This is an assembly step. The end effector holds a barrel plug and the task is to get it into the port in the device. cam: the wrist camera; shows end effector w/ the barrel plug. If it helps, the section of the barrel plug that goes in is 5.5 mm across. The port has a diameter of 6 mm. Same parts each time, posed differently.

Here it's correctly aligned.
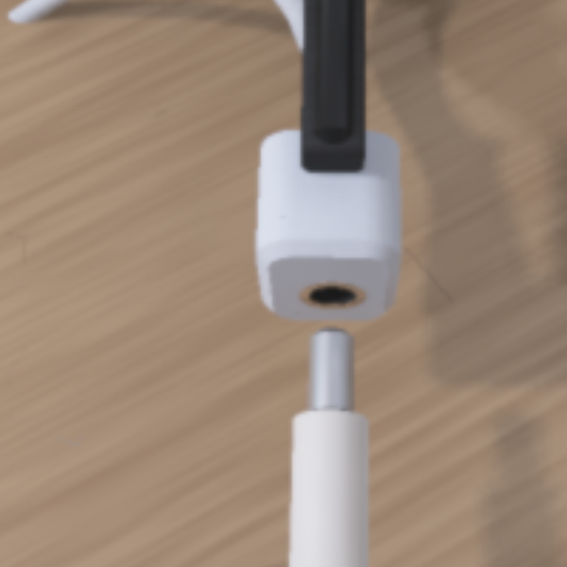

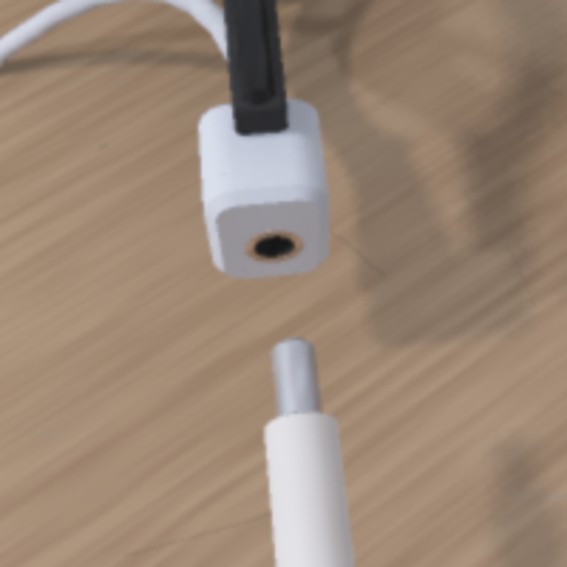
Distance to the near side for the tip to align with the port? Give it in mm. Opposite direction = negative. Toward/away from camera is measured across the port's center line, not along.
-9
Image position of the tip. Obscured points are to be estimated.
[292, 344]

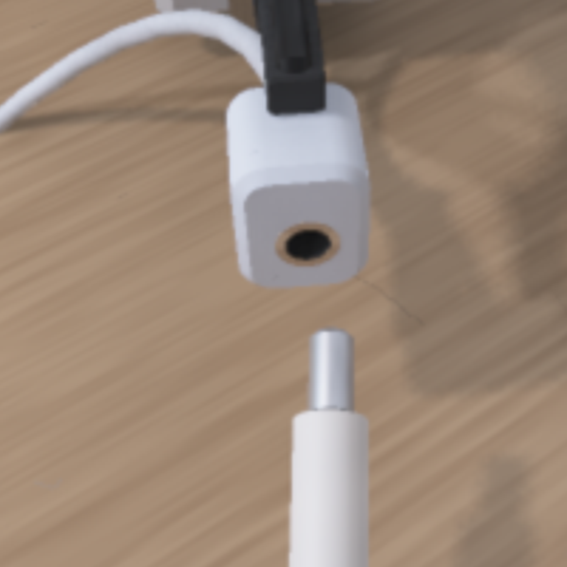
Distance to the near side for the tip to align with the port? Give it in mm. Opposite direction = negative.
3
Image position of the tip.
[332, 333]

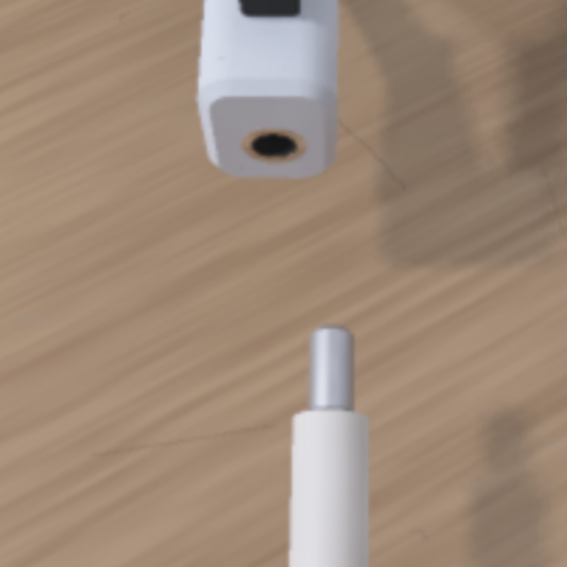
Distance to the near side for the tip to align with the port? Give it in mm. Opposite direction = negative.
2
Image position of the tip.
[332, 330]

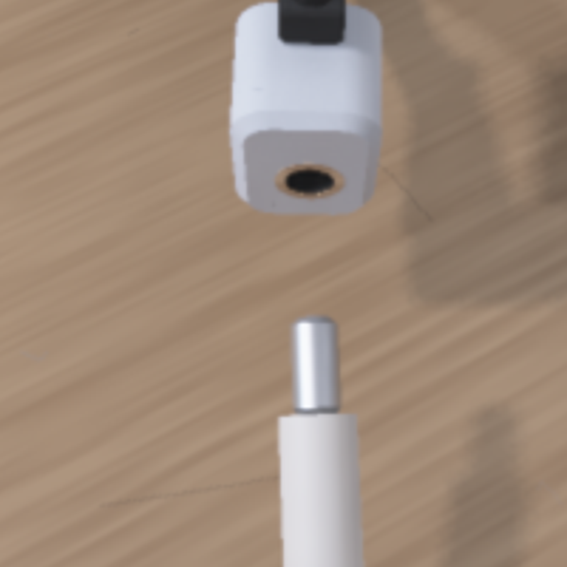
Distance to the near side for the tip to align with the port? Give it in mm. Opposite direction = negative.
2
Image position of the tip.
[313, 318]

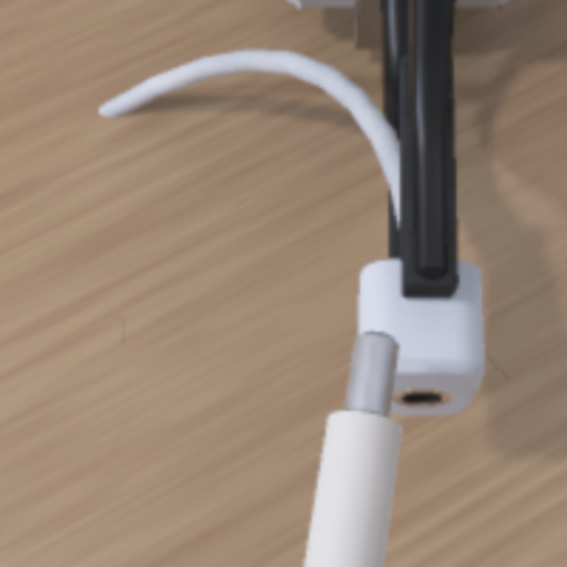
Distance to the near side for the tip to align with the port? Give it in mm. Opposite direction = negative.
-26
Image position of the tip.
[377, 337]

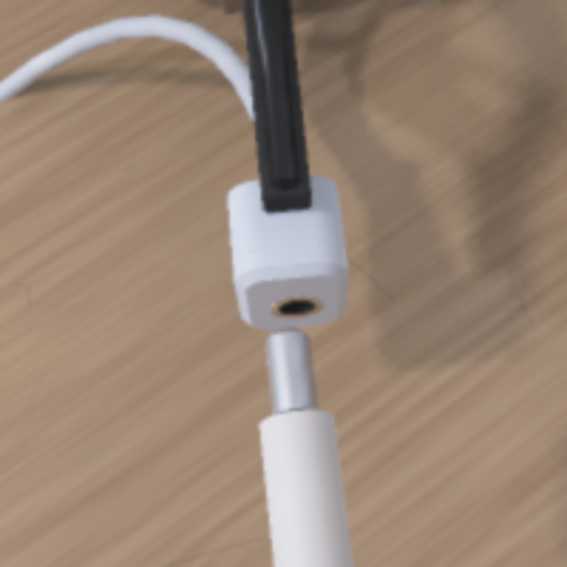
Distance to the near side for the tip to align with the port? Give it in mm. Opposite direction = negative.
-32
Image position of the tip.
[286, 333]

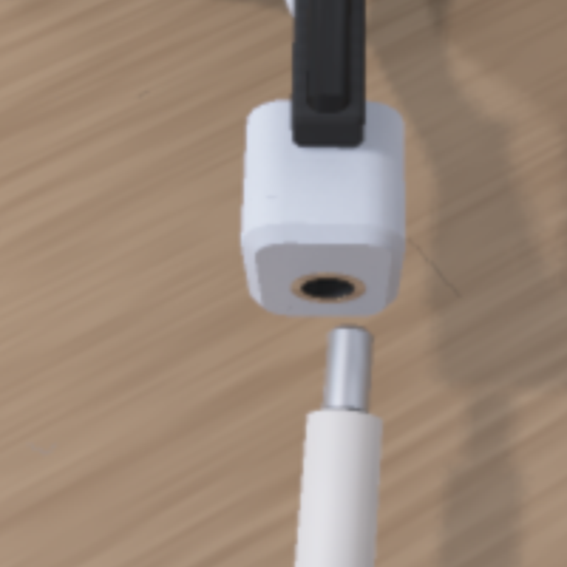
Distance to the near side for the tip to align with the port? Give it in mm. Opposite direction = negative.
12
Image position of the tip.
[351, 329]
